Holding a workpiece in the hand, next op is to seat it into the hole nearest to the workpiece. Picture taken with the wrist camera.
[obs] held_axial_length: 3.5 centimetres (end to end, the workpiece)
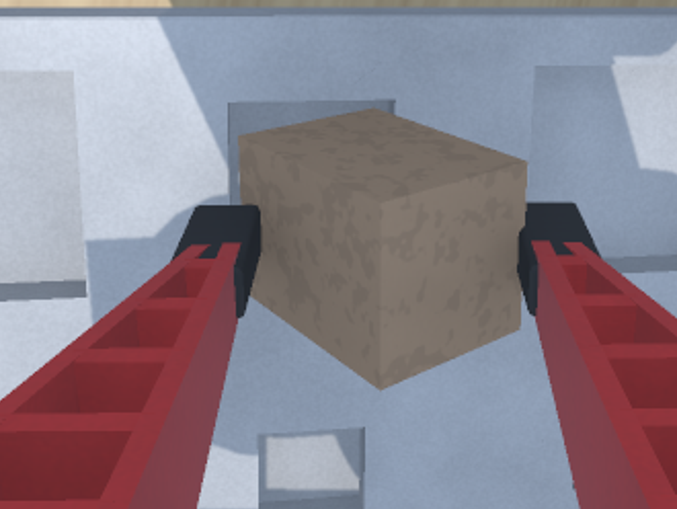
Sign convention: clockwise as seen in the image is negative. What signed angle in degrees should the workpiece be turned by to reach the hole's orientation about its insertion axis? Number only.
-2
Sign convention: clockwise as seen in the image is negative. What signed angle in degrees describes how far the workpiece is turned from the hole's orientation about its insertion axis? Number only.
2
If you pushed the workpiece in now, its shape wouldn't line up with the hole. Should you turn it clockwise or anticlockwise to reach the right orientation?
Turn it clockwise.
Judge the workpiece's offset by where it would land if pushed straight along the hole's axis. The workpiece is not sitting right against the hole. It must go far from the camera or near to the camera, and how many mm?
Far from the camera, by 2.4 mm.
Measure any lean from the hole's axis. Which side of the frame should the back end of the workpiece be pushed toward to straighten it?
Left
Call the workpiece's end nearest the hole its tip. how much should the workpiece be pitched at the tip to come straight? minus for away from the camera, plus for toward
-7°
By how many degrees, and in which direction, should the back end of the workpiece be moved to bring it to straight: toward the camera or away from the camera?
7°, toward the camera
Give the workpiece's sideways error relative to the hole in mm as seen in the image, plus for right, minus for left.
-0.8 mm
